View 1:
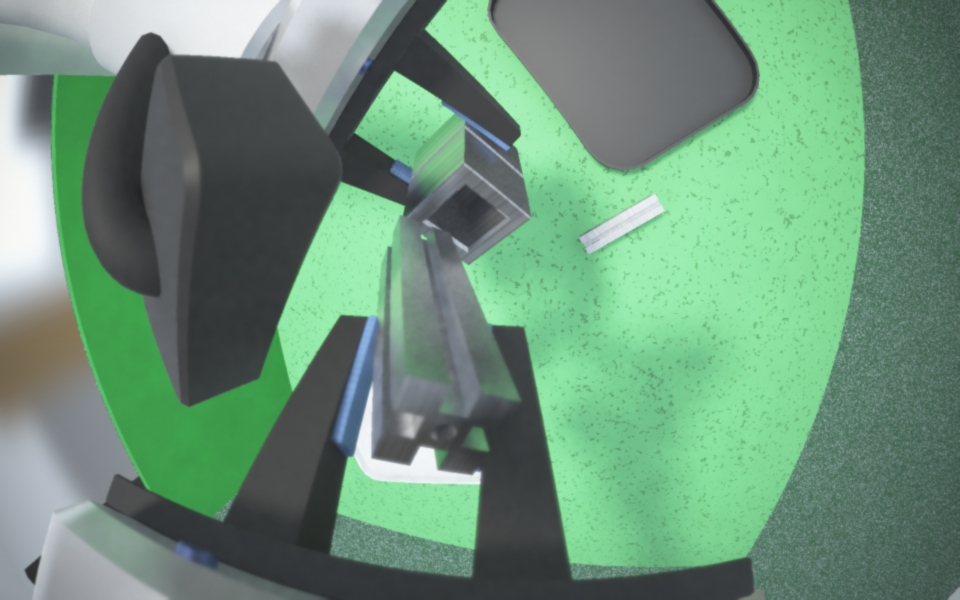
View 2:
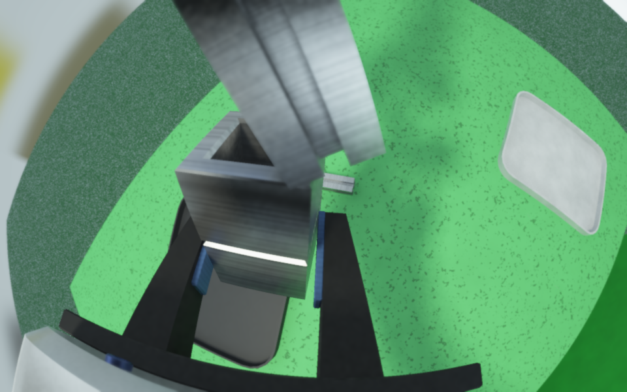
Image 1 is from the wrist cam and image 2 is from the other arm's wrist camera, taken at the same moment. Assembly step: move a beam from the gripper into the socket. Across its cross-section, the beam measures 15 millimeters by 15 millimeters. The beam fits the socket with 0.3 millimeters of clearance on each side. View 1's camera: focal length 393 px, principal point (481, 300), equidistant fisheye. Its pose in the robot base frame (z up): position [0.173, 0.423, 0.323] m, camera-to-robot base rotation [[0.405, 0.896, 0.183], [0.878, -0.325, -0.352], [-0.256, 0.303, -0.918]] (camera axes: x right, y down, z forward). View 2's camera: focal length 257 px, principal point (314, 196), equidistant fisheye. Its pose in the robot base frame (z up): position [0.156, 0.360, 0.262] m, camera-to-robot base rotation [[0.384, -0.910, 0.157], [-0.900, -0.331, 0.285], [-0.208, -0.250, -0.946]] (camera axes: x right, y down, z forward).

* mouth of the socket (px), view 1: (466, 220)
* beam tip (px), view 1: (415, 248)
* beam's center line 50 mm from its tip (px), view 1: (429, 348)
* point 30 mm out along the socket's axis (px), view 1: (466, 304)
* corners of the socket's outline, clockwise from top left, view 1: (426, 221), (465, 186), (506, 219), (467, 249)
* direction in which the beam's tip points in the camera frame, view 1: [-0.20, -0.45, 0.87]
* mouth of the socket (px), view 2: (259, 138)
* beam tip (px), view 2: (328, 143)
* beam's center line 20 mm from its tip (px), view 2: (276, 30)
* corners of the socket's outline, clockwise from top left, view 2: (239, 119), (304, 125), (287, 165), (208, 156)
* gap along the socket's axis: 4.5 mm
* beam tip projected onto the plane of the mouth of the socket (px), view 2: (325, 165)
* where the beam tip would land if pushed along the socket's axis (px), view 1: (416, 237)
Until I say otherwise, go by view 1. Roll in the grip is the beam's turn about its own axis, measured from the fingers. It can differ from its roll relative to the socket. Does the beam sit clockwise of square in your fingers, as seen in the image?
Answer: Yes
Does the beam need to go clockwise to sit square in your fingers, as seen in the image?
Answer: No
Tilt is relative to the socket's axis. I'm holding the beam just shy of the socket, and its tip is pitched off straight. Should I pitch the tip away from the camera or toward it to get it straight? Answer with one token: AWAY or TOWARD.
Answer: TOWARD
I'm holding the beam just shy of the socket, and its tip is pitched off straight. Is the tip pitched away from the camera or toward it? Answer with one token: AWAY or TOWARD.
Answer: AWAY
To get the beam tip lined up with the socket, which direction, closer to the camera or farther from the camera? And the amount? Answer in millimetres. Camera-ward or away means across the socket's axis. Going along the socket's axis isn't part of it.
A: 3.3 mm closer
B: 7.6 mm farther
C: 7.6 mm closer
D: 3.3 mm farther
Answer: C
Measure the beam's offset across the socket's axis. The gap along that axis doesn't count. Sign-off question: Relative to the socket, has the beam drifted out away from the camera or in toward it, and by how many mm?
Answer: Out away from the camera, 7.6 mm
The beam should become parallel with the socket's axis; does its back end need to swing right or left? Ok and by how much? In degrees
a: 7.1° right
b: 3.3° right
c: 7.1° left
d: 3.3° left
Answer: c
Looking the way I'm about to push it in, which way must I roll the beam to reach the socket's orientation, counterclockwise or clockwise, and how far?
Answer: Clockwise, 16.9°.
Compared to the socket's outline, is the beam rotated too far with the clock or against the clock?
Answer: against
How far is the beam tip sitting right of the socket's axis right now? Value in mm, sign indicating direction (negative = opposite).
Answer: -13.6
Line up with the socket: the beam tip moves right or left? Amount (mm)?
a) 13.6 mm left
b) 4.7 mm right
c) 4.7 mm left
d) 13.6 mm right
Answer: d
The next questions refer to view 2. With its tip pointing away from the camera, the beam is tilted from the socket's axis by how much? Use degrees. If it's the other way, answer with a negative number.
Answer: 3.1
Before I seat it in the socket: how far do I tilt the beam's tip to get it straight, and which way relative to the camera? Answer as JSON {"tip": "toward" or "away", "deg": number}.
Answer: {"tip": "toward", "deg": 3.1}
